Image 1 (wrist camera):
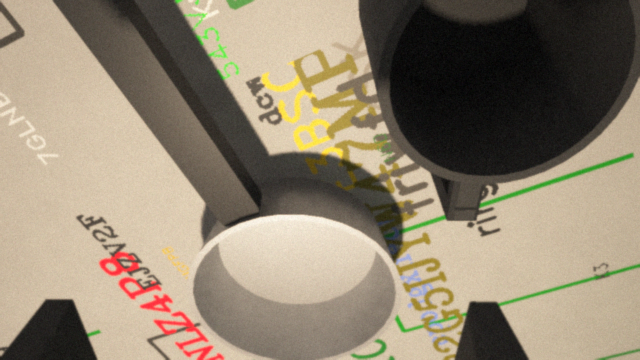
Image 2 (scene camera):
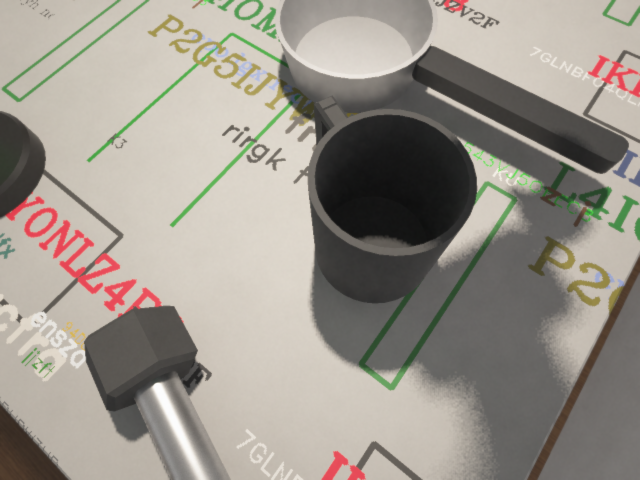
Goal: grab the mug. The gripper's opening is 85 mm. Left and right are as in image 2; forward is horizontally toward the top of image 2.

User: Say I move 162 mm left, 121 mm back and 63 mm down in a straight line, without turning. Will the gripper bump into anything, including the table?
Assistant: No
